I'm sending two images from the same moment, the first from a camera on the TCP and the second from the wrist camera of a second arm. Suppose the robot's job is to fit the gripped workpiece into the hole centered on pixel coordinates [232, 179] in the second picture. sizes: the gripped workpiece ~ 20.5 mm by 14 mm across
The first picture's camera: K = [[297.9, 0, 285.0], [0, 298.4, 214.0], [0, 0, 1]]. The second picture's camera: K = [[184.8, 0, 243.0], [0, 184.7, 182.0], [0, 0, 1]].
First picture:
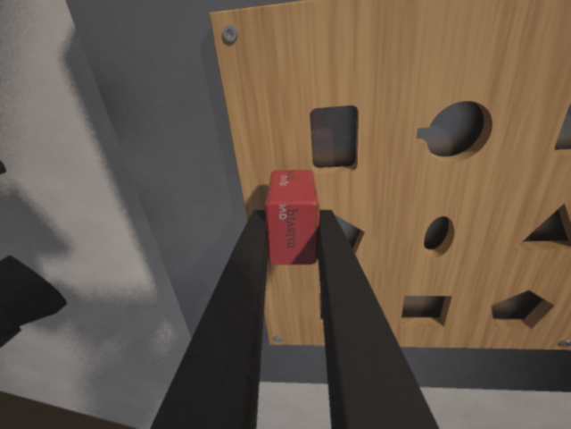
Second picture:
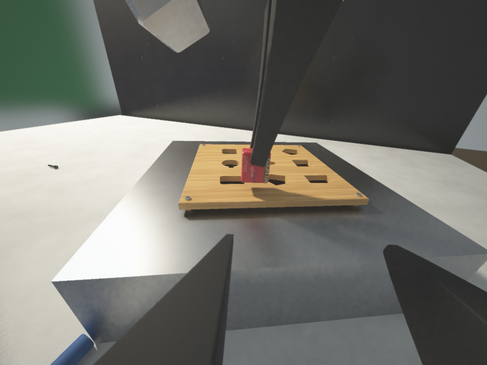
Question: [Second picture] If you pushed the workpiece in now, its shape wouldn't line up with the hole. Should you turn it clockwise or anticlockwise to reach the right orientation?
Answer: Turn it anticlockwise.
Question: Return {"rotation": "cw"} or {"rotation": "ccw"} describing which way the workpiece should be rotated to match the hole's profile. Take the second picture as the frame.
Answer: {"rotation": "ccw"}
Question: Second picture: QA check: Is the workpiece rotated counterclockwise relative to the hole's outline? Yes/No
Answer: No
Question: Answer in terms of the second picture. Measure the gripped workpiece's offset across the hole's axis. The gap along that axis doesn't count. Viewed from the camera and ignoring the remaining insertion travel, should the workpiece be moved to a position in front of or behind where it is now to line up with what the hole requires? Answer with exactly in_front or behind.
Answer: behind
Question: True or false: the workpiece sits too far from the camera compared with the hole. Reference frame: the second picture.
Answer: False
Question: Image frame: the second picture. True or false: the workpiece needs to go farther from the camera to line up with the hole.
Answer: True
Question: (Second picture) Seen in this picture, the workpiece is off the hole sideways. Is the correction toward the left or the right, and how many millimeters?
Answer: Toward the left, 17.6 mm
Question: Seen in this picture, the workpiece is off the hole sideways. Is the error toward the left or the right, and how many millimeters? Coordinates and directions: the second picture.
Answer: Toward the right, 17.6 mm
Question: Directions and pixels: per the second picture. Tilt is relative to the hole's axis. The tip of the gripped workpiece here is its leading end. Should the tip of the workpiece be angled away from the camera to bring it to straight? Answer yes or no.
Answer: yes
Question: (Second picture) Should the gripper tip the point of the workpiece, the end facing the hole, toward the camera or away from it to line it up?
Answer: Away from it
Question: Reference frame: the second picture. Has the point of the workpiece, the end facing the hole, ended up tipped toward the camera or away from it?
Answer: Toward the camera
